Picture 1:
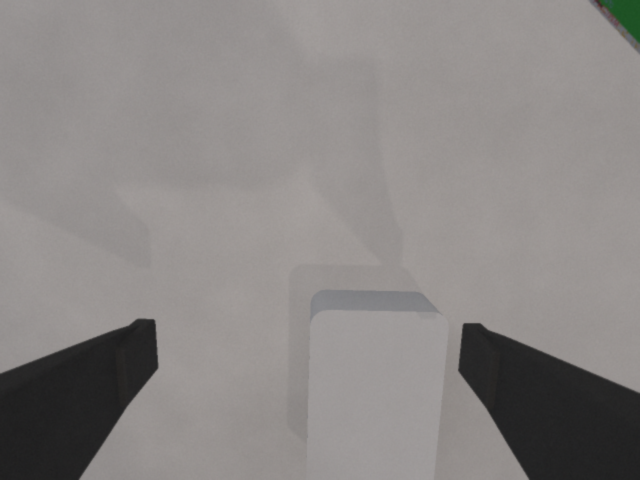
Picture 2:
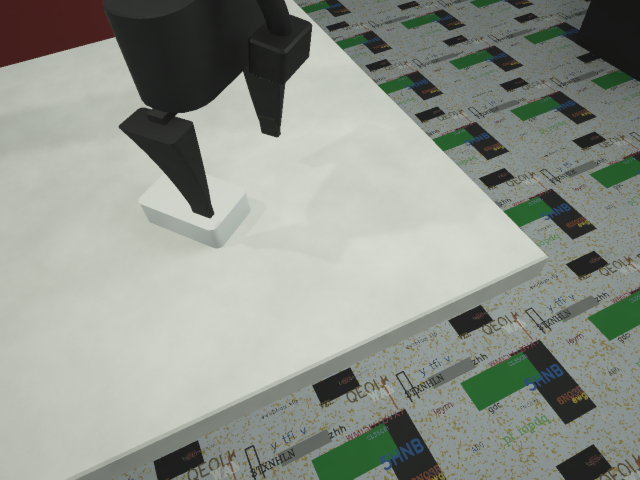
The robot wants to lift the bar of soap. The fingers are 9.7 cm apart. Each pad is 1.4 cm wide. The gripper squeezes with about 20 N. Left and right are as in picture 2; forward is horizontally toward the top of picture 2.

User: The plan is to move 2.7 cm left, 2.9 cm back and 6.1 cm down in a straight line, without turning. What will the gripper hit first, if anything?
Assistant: The table
